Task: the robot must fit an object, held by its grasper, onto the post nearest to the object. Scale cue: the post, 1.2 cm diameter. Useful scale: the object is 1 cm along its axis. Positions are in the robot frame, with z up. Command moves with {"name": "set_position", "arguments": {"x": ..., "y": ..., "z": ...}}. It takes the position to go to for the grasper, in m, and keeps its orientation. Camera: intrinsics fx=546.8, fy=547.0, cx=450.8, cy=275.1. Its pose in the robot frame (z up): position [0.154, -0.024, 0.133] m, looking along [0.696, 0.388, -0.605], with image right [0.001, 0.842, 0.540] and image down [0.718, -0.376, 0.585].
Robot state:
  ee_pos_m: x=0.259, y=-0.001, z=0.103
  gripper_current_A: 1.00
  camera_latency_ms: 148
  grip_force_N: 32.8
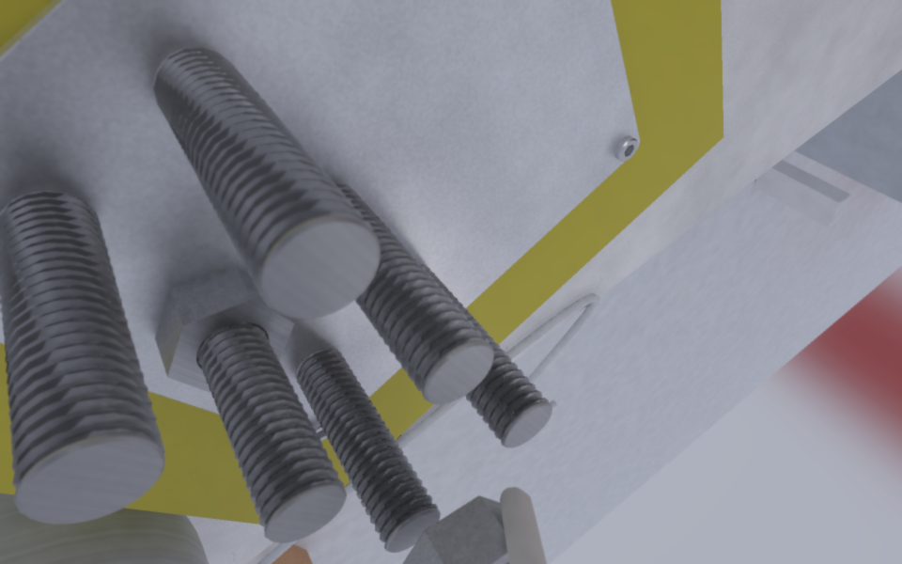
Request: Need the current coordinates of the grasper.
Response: x=0.259, y=-0.001, z=0.103
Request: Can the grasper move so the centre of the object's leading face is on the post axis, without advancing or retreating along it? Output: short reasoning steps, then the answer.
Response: Now at x=0.259, y=-0.001, z=0.103
Move by x=0.002, y=-0.005, z=0.000
x: 0.259 + 0.002 = 0.261
y: -0.001 - 0.005 = -0.006
z: 0.103 + 0.000 = 0.103
So: {"name": "set_position", "arguments": {"x": 0.261, "y": -0.006, "z": 0.103}}
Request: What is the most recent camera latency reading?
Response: 148 ms
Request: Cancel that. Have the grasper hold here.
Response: {"name": "set_position", "arguments": {"x": 0.259, "y": -0.001, "z": 0.103}}
